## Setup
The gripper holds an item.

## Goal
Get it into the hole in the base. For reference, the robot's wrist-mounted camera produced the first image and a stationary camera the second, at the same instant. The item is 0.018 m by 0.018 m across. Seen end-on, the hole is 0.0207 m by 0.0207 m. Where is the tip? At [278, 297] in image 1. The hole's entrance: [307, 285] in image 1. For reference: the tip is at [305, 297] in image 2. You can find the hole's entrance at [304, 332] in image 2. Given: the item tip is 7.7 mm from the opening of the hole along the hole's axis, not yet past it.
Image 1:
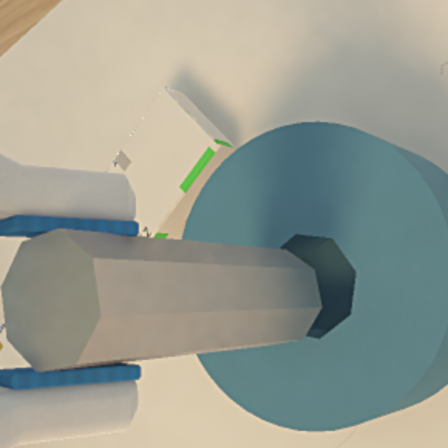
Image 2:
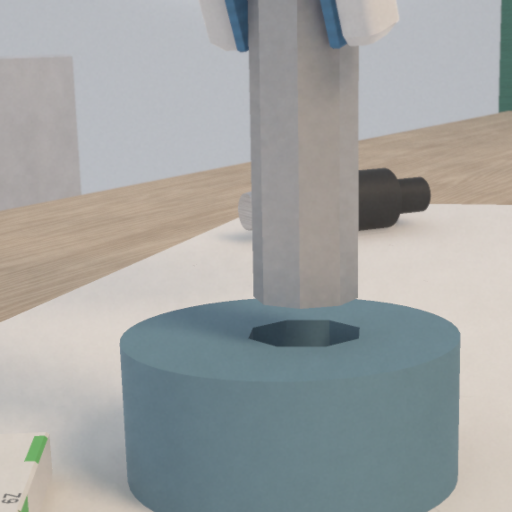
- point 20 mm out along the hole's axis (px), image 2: [302, 228]
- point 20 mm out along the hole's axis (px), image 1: [257, 284]
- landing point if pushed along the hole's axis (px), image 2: [306, 337]
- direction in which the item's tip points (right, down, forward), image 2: [0.03, 0.97, 0.24]
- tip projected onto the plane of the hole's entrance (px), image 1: [297, 297]
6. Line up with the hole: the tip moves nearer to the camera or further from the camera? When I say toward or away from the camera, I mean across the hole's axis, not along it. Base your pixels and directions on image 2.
further
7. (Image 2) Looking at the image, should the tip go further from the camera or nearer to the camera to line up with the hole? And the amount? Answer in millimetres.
further, 3 mm
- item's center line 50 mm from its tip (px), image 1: [110, 299]
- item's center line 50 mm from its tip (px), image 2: [303, 18]
